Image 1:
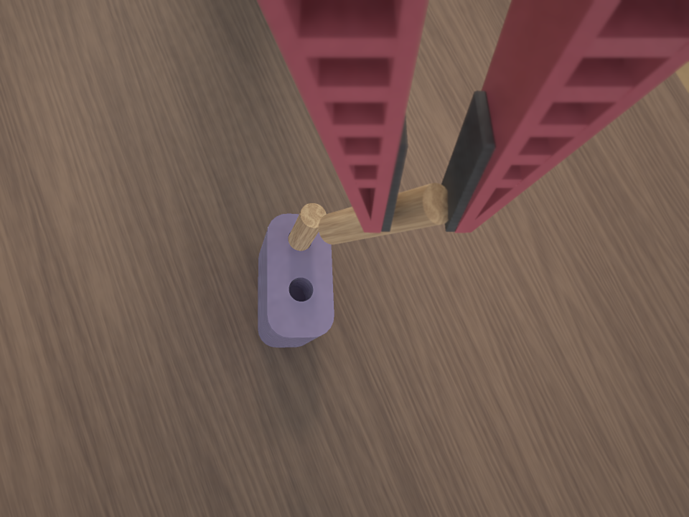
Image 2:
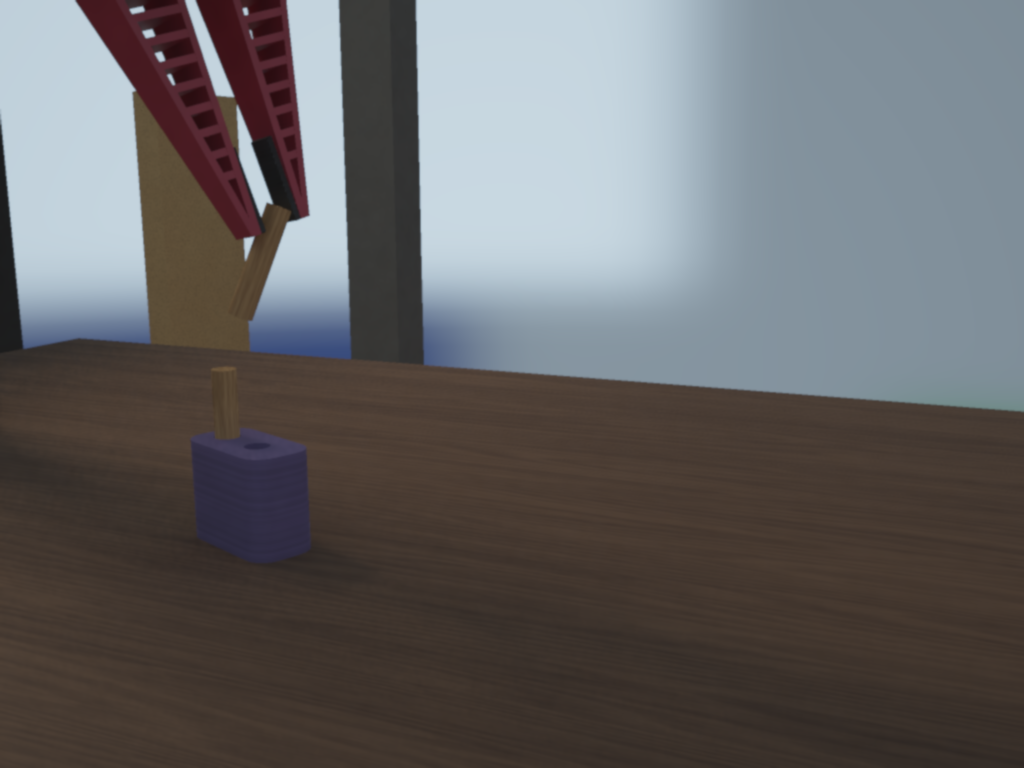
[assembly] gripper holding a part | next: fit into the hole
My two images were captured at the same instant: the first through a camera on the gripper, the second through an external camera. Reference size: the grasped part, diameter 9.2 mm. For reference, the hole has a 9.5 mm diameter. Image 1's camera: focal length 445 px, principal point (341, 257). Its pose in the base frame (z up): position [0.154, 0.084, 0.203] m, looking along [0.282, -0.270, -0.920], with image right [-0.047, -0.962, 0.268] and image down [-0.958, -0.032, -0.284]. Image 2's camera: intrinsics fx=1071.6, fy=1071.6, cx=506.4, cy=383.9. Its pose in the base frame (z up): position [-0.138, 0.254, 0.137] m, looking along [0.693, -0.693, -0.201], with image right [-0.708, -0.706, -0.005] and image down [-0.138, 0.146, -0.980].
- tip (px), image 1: (331, 229)
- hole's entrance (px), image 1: (301, 289)
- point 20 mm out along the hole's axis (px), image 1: (311, 276)
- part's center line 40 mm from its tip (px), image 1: (432, 205)
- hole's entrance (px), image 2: (257, 446)
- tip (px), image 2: (239, 316)
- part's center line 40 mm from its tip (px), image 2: (277, 211)
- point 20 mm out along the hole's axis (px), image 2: (254, 392)
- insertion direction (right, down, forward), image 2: [0.01, 0.98, 0.20]
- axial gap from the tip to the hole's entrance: 46.4 mm
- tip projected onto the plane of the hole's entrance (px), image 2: (247, 442)
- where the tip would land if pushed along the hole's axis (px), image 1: (302, 269)
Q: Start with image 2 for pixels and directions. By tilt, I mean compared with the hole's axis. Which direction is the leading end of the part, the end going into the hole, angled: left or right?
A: left
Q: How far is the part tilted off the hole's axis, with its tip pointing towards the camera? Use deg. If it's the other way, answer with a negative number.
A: 1
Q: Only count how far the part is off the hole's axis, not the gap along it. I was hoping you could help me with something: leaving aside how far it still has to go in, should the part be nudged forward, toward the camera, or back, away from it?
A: forward
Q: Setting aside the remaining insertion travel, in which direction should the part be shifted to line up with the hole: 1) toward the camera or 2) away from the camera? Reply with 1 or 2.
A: 1
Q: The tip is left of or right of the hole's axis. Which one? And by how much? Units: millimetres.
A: left, 3.5 mm
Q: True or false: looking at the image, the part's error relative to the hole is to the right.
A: False
